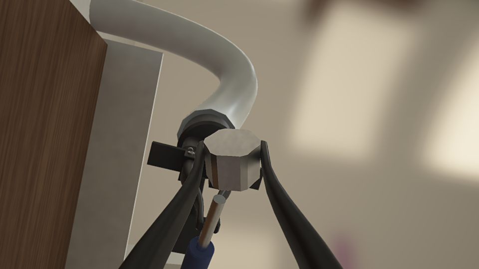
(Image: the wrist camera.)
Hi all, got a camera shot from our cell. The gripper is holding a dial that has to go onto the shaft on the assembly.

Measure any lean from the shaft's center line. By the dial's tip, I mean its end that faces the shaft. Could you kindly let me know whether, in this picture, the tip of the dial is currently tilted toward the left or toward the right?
The tip is tilted toward the right.

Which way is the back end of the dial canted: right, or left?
It's canted left.
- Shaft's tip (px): (219, 199)
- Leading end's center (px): (233, 174)
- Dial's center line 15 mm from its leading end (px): (232, 144)
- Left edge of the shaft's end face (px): (213, 196)
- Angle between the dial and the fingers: 92°
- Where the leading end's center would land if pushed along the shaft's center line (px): (223, 201)
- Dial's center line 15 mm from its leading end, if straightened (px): (244, 145)
